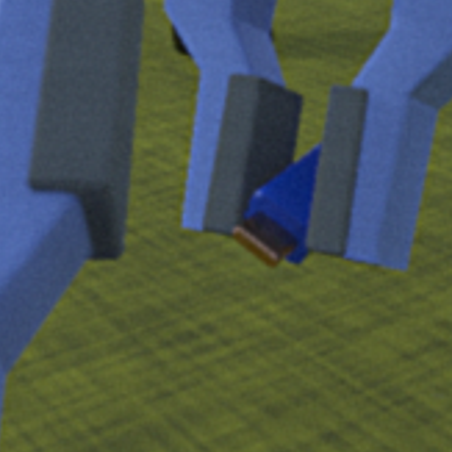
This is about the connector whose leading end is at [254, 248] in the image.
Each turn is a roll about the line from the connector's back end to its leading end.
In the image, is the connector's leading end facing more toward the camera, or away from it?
toward

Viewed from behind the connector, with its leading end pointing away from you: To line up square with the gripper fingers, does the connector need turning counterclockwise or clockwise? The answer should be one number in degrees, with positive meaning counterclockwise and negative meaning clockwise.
-29

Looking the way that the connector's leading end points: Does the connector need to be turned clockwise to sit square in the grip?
yes

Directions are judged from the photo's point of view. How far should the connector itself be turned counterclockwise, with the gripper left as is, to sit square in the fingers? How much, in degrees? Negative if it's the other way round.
29
